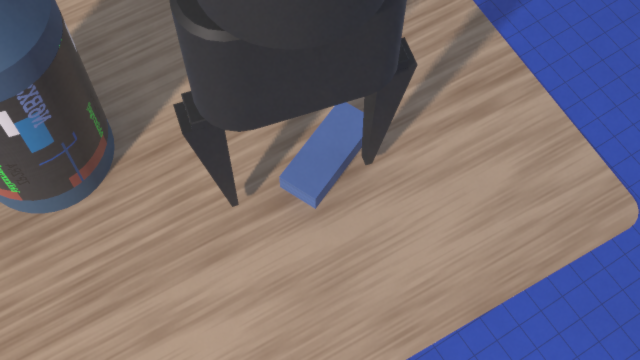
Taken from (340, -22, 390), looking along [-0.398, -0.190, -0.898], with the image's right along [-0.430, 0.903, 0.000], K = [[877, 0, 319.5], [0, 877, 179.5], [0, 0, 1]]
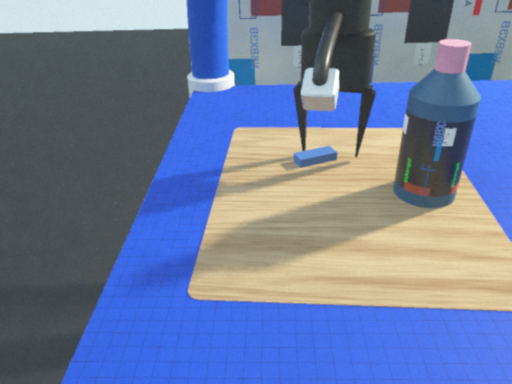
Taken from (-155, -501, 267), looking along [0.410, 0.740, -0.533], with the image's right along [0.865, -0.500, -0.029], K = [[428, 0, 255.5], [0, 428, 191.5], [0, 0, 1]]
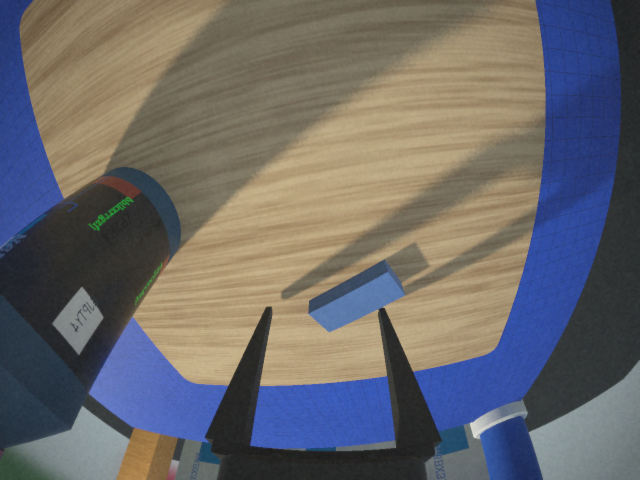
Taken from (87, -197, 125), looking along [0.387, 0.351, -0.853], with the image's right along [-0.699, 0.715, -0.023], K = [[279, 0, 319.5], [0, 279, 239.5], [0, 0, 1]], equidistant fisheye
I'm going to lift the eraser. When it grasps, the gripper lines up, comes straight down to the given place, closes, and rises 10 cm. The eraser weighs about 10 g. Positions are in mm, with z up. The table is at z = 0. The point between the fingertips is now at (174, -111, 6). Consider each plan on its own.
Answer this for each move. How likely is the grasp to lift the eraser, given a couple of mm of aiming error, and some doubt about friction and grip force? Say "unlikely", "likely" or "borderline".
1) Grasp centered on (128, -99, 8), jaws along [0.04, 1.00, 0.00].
borderline
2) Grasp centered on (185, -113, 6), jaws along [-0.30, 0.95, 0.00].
unlikely
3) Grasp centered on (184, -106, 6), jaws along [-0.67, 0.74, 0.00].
unlikely
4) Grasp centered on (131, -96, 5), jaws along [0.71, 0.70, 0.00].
unlikely
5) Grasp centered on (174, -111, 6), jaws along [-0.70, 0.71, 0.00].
unlikely
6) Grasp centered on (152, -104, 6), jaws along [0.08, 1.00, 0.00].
likely
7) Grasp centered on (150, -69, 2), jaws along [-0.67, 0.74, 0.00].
unlikely
